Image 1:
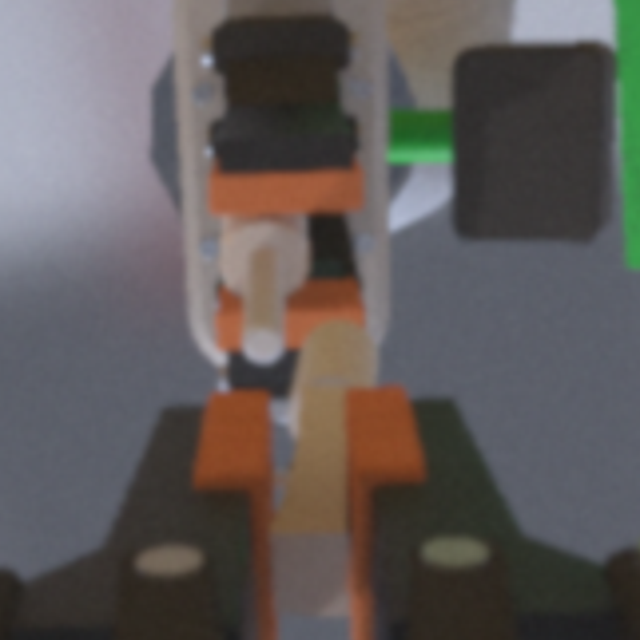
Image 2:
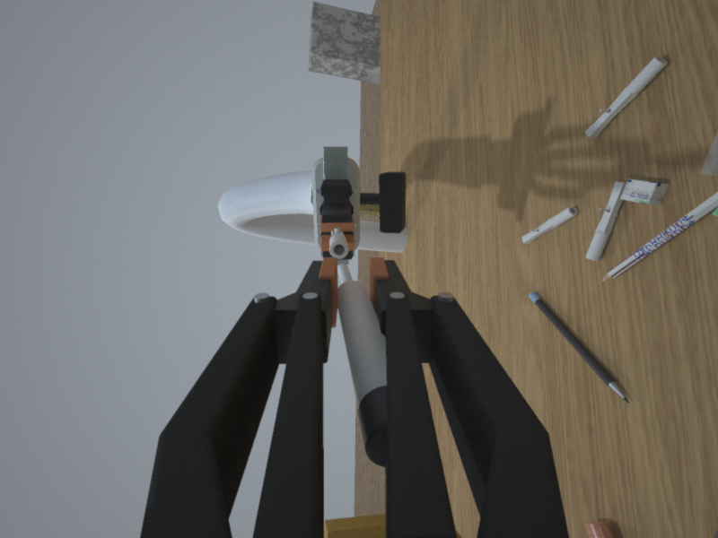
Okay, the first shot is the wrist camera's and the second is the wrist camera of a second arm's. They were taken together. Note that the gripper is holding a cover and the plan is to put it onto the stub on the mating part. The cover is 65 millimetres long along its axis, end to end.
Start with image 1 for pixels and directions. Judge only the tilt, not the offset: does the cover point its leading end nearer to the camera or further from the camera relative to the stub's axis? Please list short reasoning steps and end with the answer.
Leading end at (339, 355)
50 mm back along its center line: (318, 507)
If it were straight, that would be at (361, 536)
The difference has a component of 29.9 px nearer to the camera
At about 8.86 px/mm, that's 29.9 / 8.86 = 3.4 mm
Its back end leans asin(3.4 / 50) = 4° that way, so its leading end points further from the camera
Answer: further
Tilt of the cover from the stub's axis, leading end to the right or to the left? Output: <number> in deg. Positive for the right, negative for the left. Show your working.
Leading end at (339, 355)
50 mm back along its center line: (318, 507)
If it were straight, that would be at (361, 536)
The difference has a component of 41.5 px to the left
At about 10.07 px/mm, that's 41.5 / 10.07 = 4.1 mm
Its back end leans asin(4.1 / 50) = 5° that way, so its leading end points to the right
Answer: 5
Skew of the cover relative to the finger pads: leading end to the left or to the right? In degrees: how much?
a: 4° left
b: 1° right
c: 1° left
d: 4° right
d
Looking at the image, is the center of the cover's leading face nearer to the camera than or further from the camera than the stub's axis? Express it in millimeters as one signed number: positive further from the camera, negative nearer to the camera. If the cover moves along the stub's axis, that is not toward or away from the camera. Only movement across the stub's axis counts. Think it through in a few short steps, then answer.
Image 1: leading end at (339, 355), stub at (263, 344)
Image 2: leading end at (339, 249), stub at (342, 267)
Let g be the gap along the axis, d the offset away from image 1's camera, and s the offset to the right in image 1
s ≈ 9.8 mm
In image 1 it looks 1.4 mm out along the axis: 0.35 g + 0.93 d - 0.07 s = 1.4
In image 2 it looks 0.9 mm across the axis (right is positive): -0.96 d + 0.28 s = 0.9
Solving: g = 0.9 mm, d = 1.9 mm
Answer: 1.9
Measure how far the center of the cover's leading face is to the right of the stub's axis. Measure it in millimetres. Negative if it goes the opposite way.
9.8
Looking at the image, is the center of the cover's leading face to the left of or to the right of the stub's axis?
right
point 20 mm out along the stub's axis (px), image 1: (262, 404)
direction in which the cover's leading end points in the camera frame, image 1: [0.07, -0.39, 0.92]
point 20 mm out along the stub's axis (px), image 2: (339, 256)
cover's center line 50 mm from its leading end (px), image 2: (337, 234)
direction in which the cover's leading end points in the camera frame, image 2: [0.07, 0.27, -0.96]
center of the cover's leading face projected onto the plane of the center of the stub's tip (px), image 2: (339, 250)
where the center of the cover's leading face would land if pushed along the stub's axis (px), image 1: (339, 354)
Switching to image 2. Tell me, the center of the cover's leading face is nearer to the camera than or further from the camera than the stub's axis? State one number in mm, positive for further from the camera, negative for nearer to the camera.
-9.9
